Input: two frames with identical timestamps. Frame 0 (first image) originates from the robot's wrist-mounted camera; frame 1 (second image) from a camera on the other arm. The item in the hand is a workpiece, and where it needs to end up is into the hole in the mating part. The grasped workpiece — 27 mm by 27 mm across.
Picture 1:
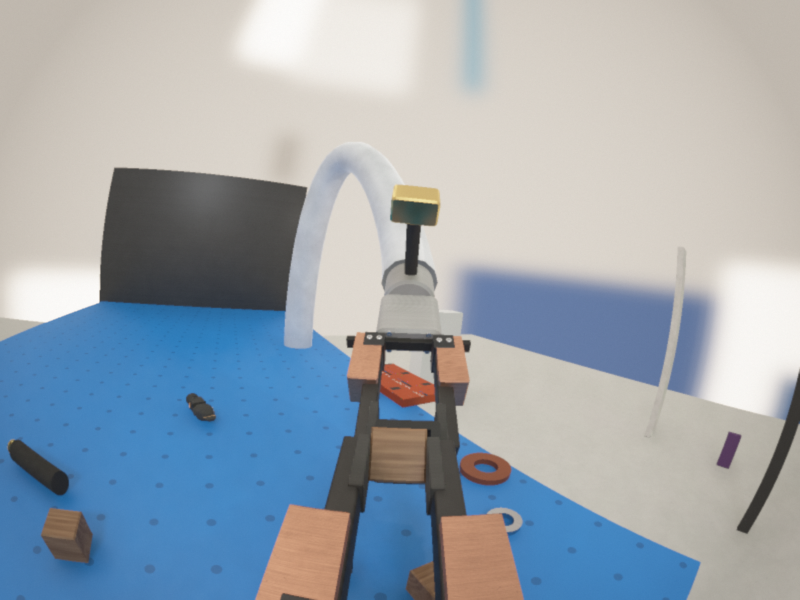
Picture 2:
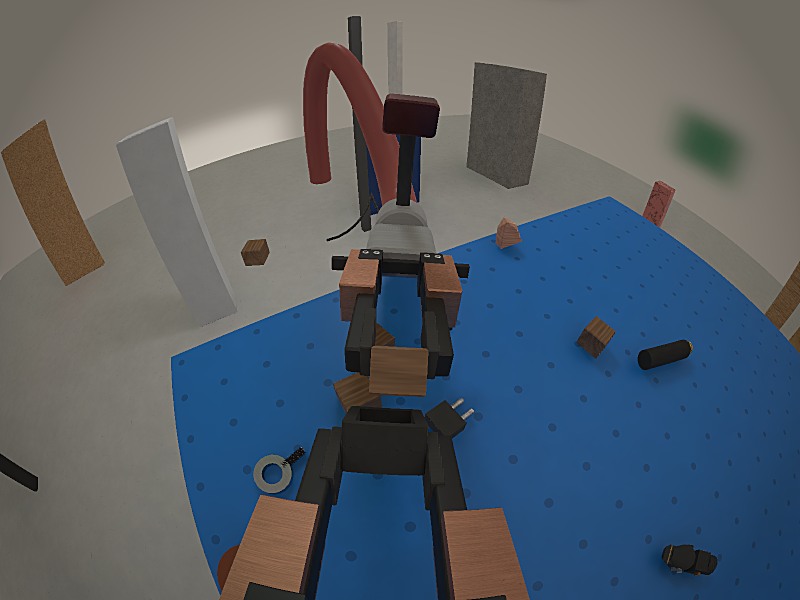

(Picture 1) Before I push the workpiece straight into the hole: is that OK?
No. Shift the workpiece 5 mm to the right and 5 mm toward the top of the picture. Then push it straight in.
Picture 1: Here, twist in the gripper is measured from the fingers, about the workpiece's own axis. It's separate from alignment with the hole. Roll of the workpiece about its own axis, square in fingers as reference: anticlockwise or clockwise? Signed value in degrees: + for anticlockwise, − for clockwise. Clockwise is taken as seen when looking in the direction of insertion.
0
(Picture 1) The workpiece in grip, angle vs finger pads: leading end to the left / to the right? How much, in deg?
0 degrees
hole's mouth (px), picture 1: (407, 451)
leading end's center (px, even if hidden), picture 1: (397, 458)
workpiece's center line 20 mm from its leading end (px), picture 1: (398, 455)
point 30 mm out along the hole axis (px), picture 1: (408, 445)
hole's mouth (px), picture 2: (385, 415)
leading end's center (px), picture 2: (396, 391)
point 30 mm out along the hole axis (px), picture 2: (388, 356)
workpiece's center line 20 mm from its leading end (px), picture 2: (398, 353)
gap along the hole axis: 12 mm
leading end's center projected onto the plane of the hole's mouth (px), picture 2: (395, 413)
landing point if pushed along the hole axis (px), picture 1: (397, 460)
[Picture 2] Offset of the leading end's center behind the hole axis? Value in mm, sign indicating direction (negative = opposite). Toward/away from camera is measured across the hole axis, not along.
6
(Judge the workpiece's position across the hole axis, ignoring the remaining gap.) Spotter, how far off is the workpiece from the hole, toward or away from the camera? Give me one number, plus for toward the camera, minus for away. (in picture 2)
-6 mm
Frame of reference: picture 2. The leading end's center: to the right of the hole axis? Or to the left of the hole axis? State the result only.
right
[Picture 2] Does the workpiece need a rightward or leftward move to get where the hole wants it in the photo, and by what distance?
Leftward, 5 mm
